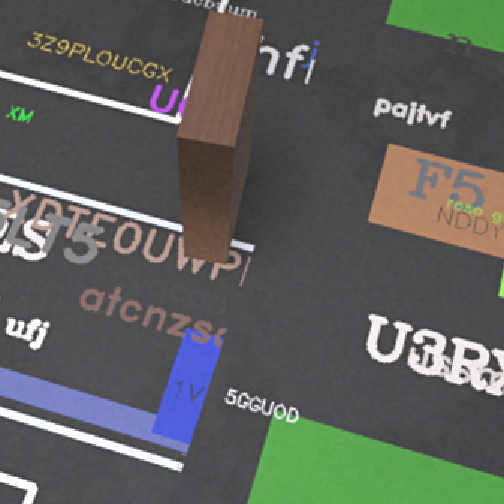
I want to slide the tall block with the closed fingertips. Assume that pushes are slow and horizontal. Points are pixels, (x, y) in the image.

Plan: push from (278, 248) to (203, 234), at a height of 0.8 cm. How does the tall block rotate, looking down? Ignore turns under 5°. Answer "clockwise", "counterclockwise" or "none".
clockwise
